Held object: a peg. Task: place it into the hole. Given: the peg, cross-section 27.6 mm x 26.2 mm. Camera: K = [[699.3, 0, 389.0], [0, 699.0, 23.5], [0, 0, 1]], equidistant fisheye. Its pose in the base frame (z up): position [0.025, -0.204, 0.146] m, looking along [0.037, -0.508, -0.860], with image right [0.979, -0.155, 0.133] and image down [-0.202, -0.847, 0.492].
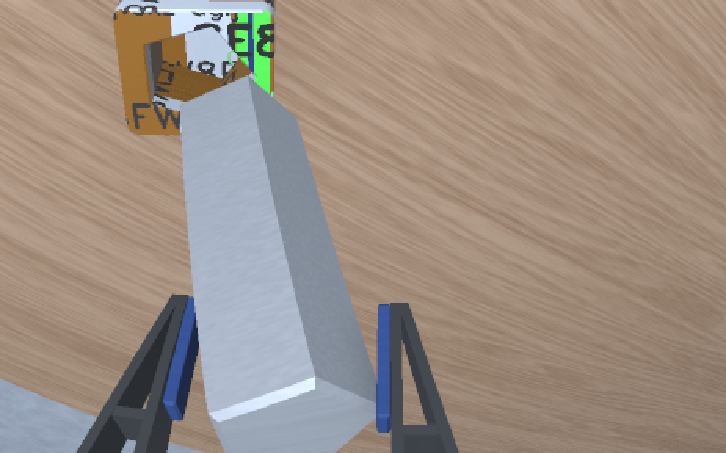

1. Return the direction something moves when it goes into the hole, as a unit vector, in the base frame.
[0.00, 0.00, -1.00]

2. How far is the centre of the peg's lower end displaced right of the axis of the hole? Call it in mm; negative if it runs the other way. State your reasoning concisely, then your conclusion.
Tip at [234, 124], hole at [196, 77]
Gap along the axis ≈ 12.5 mm
Pushed straight in, it lands at [237, 93]
Its miss has a component of 43.0 px right
Scale that way ≈ 4.03 px/mm
Offset = 43.0 / 4.03 = 10.7 mm
Answer: 10.7

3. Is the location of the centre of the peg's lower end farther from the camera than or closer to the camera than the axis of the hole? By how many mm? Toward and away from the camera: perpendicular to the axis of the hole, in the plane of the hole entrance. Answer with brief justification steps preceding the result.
Tip at [234, 124], hole at [196, 77]
Gap along the axis ≈ 12.5 mm
Pushed straight in, it lands at [237, 93]
Its miss has a component of 9.9 px farther from the camera
Scale that way ≈ 3.33 px/mm
Offset = 9.9 / 3.33 = 3.0 mm
Answer: Farther, 3.0 mm

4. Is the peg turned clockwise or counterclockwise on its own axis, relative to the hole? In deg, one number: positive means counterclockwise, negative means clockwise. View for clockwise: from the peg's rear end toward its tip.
5

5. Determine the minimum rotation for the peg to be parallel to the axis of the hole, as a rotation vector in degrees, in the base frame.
[-2, -8, 0]

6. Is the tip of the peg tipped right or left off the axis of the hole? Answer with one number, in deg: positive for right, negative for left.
-8

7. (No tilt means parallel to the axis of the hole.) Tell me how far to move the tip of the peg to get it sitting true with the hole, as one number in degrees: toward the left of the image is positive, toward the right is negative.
-8°

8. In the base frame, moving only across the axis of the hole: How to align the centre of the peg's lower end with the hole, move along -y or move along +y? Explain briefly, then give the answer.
Move right ≈ -10.7 mm, along [0.92, -0.39, 0.00]
Move farther from the camera ≈ -3.0 mm, along [-0.39, -0.92, 0.00]
y: -10.7 × -0.39 + -3.0 × -0.92 = 6.9 mm
Answer: +y
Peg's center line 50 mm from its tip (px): [264, 289]
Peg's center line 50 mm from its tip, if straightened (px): [224, 292]
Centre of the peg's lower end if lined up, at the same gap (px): [190, 107]
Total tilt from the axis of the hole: 8°
